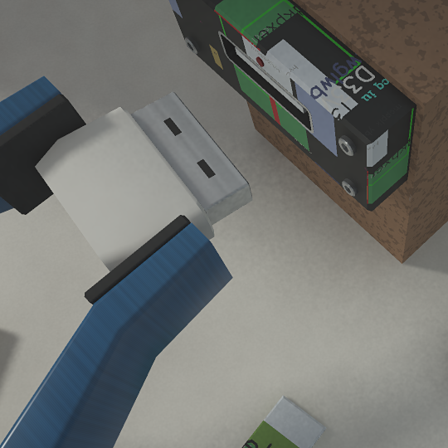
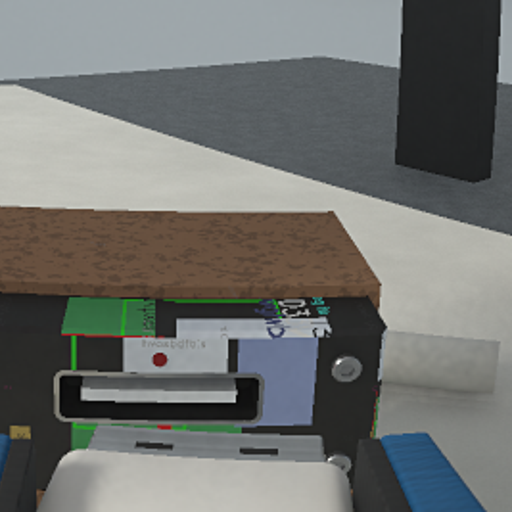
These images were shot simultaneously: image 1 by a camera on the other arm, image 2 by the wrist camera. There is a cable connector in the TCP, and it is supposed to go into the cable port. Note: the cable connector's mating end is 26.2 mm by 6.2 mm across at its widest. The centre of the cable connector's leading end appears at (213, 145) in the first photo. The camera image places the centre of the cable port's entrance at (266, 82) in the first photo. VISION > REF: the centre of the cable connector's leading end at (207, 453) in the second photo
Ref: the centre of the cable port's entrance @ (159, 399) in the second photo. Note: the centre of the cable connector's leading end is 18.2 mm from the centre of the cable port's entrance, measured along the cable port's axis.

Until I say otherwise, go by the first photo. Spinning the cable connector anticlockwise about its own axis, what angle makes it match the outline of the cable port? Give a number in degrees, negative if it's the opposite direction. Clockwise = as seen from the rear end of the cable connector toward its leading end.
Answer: 0
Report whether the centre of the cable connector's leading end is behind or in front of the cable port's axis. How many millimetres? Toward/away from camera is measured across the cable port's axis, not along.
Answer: in front, 5 mm
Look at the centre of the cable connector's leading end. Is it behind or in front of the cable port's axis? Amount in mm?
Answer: in front, 5 mm
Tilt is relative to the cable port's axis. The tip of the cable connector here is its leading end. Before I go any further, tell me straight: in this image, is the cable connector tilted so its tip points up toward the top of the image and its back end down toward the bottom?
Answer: No
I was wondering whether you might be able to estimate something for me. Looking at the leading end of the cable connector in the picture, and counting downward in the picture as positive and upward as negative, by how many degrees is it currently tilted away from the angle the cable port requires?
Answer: +8°
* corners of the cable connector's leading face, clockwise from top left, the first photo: (173, 89), (249, 183), (254, 200), (181, 110)
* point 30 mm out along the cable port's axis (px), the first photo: (152, 171)
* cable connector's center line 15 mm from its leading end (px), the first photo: (145, 184)
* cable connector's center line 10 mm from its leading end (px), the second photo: (201, 495)
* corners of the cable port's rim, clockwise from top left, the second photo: (58, 374), (259, 377), (257, 420), (59, 417)
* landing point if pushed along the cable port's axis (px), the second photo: (200, 384)
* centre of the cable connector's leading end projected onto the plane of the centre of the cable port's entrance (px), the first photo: (282, 90)
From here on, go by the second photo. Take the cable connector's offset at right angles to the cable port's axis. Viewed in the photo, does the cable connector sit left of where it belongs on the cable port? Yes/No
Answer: No
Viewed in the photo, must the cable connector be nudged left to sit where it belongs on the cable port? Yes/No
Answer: Yes
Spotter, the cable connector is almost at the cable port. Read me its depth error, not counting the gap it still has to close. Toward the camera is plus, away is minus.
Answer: +2 mm
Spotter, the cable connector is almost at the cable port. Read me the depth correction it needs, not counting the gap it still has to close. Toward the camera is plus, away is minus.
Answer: -2 mm
